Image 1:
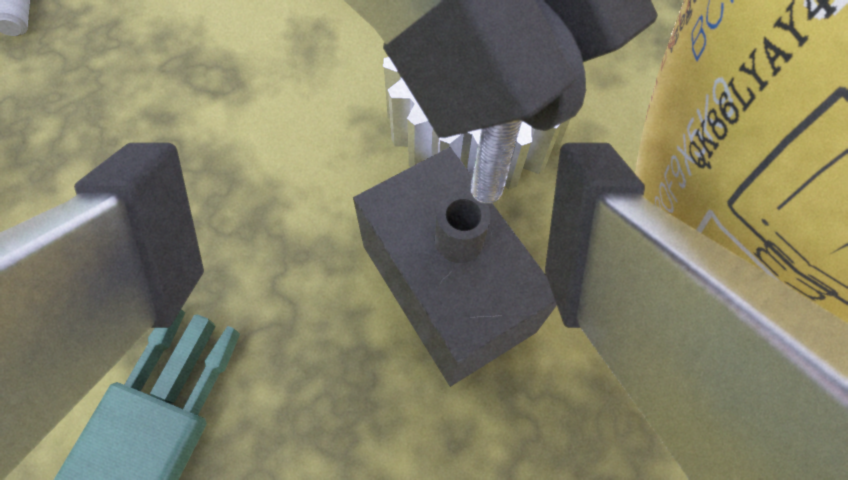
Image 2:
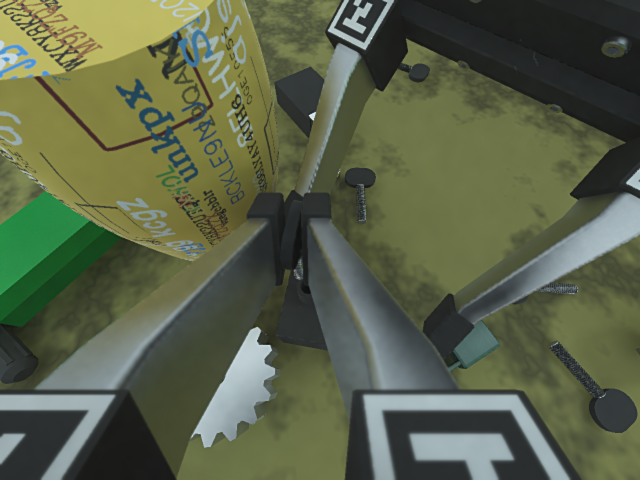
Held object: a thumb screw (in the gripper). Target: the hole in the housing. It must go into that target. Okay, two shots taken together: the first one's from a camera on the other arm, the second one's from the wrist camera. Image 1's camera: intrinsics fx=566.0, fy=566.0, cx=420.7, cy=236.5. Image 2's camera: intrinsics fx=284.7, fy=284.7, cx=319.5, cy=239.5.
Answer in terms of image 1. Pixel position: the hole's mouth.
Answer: (463, 214)

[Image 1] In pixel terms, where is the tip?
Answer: (486, 190)

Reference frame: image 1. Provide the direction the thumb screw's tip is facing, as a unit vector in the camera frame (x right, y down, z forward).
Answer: [-0.01, 0.41, 0.91]

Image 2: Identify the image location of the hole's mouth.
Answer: (308, 285)

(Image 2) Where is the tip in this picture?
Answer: (301, 273)

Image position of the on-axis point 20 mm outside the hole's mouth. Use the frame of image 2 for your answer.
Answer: (306, 270)

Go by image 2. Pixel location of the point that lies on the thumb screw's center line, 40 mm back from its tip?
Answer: (293, 228)

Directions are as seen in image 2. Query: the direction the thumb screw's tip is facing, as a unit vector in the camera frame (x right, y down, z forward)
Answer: [0.00, 0.43, 0.90]

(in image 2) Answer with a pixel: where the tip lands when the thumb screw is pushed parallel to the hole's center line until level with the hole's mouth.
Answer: (302, 281)

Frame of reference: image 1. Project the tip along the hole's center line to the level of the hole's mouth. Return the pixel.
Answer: (480, 214)

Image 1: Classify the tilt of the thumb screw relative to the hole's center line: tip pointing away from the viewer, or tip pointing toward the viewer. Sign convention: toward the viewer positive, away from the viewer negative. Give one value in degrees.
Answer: 0

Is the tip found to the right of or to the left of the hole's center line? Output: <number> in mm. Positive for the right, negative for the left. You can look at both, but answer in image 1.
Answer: 3.4
